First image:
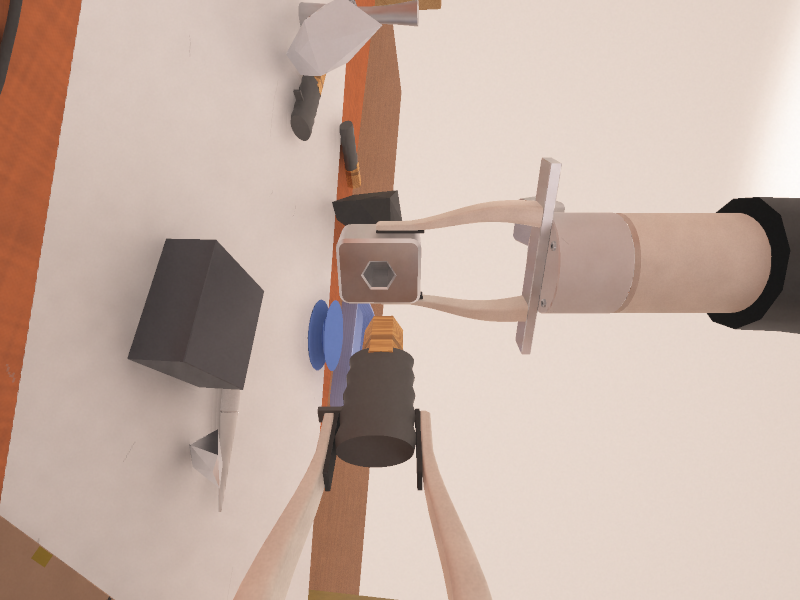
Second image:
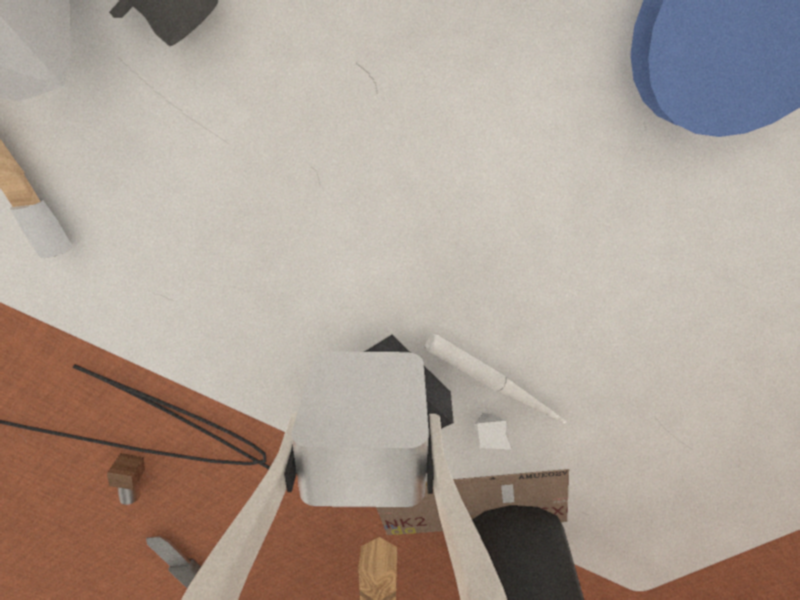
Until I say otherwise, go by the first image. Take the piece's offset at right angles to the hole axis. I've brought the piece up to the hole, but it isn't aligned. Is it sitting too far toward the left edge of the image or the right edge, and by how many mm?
The right edge, 5.2 mm
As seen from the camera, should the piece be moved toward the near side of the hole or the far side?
near
